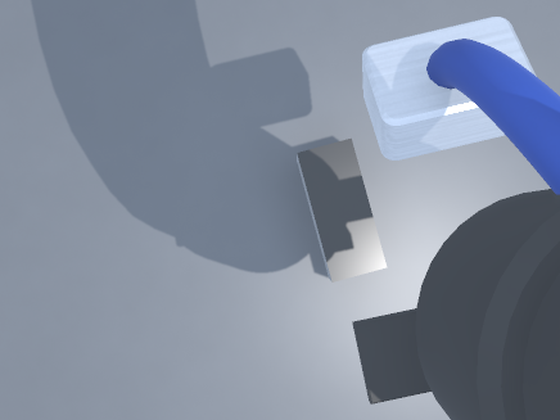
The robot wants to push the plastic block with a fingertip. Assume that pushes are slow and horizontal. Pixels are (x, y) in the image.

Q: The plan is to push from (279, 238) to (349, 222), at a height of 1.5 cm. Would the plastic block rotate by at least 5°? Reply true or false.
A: true

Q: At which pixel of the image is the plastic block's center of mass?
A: (339, 210)

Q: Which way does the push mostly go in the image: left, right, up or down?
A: right
